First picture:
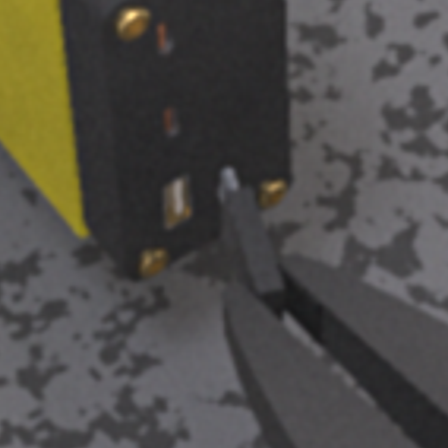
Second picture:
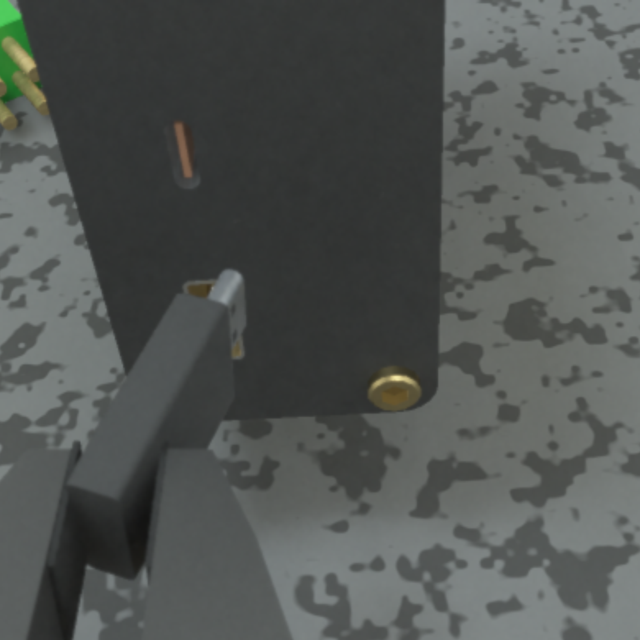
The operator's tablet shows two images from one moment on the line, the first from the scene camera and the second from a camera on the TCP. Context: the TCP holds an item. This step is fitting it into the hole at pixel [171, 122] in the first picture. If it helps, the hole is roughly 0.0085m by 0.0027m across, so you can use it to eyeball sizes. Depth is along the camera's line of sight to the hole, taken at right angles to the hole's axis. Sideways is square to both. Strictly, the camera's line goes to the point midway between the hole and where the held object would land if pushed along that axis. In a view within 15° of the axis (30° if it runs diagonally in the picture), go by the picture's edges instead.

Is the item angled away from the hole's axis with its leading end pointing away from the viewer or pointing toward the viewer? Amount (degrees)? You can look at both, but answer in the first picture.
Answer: Away, 9°
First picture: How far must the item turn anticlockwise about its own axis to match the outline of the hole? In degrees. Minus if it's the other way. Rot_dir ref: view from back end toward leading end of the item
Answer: 5
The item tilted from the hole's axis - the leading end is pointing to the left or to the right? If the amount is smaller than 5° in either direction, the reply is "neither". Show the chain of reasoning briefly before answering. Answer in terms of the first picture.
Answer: Leading end at (226, 182)
20 mm back along its center line: (254, 264)
If it were straight, that would be at (288, 252)
The difference has a component of 33.6 px to the left
At about 5.55 px/mm, that's 33.6 / 5.55 = 6.1 mm
Its back end leans asin(6.1 / 20) = 18° that way, so its leading end points to the right
Final answer: Right
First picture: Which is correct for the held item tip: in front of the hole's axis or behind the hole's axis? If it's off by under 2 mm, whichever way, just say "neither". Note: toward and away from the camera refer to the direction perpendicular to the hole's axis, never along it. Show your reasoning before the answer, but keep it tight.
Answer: The first picture: leading end at (226, 182), hole at (171, 122)
The second picture: leading end at (234, 298), hole at (182, 155)
Let g be the gap along the axis, d the offset away from the first picture's camera, and s the offset to the right in the first picture
s ≈ 0.4 mm
In the first picture it looks 15.1 mm out along the axis: 0.84 g + 0.54 d = 15.1
In the second picture it looks 6.8 mm across the axis (right is positive): 0.59 d + 0.81 s = 6.8
Solving: g = 10.9 mm, d = 11.0 mm
Final answer: Behind
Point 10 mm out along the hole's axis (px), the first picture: (201, 157)
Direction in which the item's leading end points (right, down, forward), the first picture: [-0.31, -0.68, 0.66]
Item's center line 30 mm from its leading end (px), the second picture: (107, 523)
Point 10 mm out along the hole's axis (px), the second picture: (175, 219)
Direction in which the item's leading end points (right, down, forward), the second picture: [0.36, -0.74, 0.57]
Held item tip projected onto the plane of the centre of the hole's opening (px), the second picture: (238, 228)
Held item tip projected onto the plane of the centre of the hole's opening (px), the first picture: (193, 145)
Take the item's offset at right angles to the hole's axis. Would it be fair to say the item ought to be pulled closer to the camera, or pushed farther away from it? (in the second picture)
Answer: pulled
